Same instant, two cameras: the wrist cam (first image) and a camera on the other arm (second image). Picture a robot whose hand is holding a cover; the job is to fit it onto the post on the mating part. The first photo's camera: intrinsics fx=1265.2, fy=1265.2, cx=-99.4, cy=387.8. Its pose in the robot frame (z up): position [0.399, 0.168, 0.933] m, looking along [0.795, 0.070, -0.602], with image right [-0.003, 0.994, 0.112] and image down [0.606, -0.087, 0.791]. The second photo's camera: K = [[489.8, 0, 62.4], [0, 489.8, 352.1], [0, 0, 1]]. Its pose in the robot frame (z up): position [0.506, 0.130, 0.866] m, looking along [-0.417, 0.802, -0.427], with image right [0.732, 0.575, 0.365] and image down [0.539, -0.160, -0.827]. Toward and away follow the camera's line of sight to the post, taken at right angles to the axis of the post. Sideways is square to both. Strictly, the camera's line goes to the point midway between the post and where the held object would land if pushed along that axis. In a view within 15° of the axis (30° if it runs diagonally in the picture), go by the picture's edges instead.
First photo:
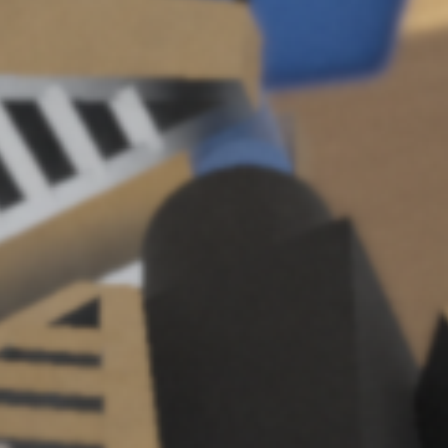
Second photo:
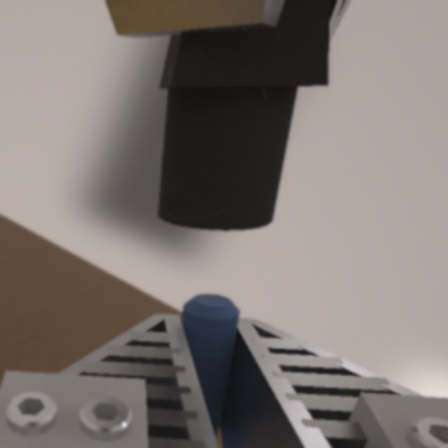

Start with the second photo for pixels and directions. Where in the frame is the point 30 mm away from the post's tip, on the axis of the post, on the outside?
[243, 98]

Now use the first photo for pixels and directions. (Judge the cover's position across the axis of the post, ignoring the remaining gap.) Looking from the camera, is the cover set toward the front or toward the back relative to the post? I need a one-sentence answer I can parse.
It is set toward the front.

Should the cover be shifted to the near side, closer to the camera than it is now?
No

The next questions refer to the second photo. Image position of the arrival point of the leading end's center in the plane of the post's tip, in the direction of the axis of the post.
[201, 302]

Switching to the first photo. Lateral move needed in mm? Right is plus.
1.9 mm

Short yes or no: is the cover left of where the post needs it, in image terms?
Yes

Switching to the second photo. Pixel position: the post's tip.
[212, 299]

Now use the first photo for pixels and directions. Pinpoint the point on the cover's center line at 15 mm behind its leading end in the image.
[254, 344]

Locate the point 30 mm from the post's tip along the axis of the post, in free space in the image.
[290, 365]

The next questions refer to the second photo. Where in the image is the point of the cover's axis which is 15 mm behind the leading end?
[228, 108]

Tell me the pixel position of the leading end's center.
[213, 217]

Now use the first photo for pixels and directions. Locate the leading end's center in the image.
[238, 250]

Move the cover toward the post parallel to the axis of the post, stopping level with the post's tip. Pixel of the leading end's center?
[221, 180]

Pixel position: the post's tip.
[245, 191]

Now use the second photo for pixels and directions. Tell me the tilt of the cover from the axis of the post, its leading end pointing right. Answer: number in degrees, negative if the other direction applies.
+1
